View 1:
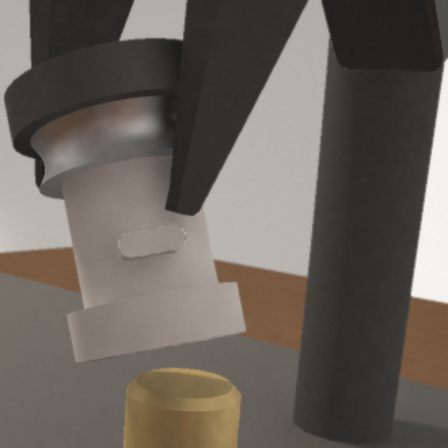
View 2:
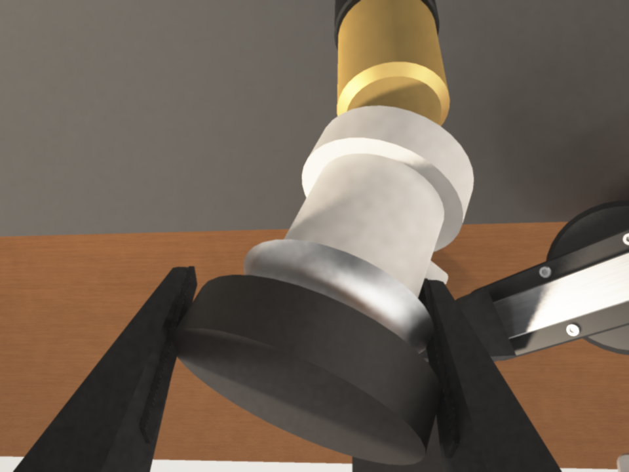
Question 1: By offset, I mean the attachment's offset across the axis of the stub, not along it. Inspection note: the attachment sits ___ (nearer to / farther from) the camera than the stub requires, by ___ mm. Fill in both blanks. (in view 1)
Nearer to, 6 mm
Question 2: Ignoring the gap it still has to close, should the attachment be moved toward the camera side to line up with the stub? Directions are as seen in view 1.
No
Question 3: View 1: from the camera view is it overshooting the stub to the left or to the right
to the left
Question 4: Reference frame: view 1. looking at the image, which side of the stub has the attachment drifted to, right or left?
left
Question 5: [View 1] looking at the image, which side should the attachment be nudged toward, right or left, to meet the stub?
right
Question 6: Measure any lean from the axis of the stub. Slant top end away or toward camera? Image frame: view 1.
toward
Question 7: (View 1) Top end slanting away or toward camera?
away
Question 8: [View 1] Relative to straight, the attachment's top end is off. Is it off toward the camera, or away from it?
away
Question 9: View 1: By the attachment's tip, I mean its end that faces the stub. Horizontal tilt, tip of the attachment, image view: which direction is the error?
Right
